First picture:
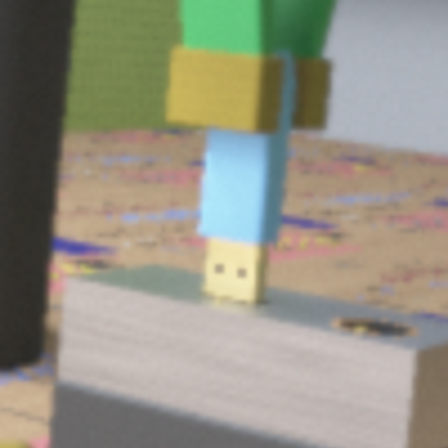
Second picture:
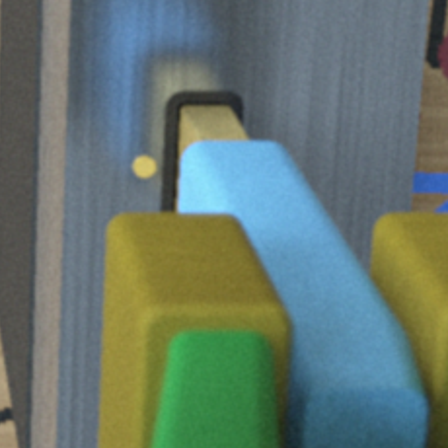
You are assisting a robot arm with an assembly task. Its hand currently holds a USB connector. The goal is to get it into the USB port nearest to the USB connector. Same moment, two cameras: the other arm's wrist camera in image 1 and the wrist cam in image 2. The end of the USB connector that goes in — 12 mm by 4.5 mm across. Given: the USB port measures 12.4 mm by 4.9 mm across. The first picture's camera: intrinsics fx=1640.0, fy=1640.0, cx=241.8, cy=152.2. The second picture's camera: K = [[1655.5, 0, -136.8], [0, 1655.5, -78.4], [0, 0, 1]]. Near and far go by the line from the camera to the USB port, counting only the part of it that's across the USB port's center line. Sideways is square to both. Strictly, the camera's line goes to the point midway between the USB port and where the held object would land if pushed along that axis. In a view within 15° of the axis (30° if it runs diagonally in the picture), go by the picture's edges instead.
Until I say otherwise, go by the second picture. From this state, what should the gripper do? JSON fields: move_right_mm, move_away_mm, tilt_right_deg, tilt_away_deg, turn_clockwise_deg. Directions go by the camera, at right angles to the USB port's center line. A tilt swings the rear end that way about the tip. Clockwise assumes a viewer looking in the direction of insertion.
{"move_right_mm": -0.1, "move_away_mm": 0.0, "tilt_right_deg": 0, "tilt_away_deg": 0, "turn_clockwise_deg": 0}

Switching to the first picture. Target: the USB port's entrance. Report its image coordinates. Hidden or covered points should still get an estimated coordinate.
(234, 298)

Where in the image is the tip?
(234, 297)

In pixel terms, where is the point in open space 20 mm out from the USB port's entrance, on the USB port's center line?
(243, 200)

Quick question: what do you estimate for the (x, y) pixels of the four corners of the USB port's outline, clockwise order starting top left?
(201, 294), (215, 291), (266, 302), (253, 304)

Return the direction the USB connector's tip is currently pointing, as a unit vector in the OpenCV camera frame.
[-0.09, 0.99, 0.09]

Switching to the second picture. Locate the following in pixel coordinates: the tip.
(202, 166)

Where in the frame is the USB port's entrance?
(201, 166)

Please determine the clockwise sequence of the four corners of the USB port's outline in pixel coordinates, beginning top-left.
(177, 102), (231, 102), (224, 228), (171, 228)

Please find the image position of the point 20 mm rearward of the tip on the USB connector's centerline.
(251, 263)

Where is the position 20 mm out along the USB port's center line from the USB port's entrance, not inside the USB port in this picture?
(250, 262)

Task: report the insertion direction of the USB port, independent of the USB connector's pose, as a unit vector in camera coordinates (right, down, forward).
[0.00, -0.25, 0.97]

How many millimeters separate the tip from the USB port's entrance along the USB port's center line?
0 mm

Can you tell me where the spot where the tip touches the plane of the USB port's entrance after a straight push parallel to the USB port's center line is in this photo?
(201, 165)

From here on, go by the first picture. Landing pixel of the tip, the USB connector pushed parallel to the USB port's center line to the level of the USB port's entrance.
(234, 298)
